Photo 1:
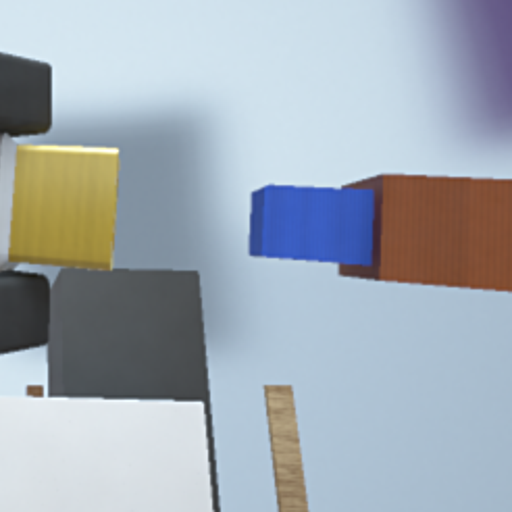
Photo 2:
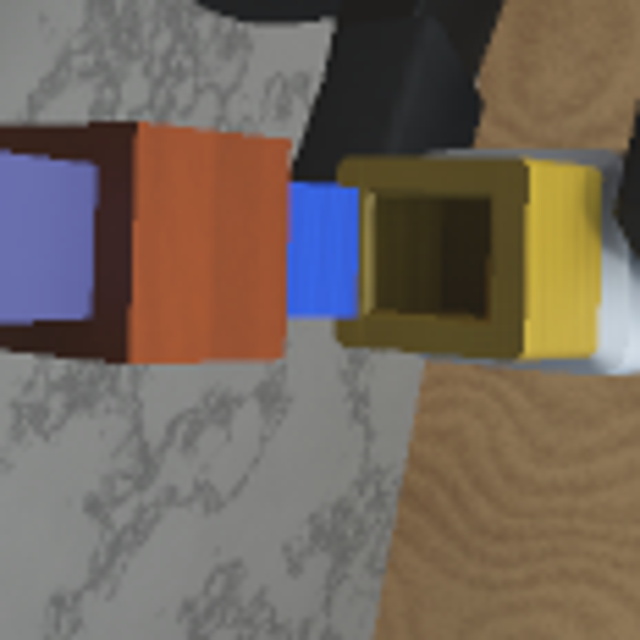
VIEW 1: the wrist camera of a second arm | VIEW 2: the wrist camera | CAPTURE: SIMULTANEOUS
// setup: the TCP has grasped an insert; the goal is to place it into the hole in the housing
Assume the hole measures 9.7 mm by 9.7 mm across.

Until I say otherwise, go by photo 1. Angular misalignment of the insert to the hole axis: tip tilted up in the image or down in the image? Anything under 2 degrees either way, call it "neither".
neither

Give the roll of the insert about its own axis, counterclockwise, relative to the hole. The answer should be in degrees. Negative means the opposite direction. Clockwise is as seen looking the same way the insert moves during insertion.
0
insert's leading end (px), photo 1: (256, 221)
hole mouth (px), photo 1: (115, 212)
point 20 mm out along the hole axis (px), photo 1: (270, 222)
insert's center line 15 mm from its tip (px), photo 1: (383, 230)
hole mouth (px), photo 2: (426, 255)
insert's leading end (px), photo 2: (302, 249)
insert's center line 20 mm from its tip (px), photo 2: (135, 243)
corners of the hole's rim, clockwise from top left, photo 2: (371, 194), (488, 195), (485, 319), (367, 311)
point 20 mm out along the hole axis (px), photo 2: (289, 249)
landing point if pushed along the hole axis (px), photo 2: (426, 255)
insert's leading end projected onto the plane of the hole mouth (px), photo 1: (115, 212)
